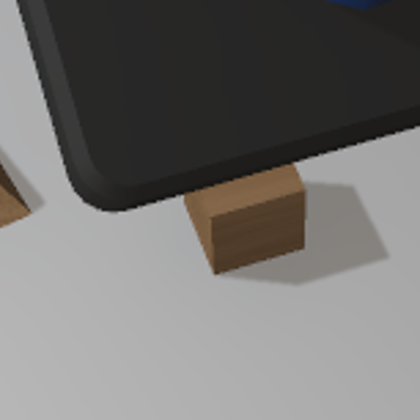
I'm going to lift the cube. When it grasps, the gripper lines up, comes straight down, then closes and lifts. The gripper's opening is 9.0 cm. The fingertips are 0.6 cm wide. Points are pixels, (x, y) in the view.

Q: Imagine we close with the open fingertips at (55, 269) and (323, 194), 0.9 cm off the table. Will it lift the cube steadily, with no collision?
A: Yes.
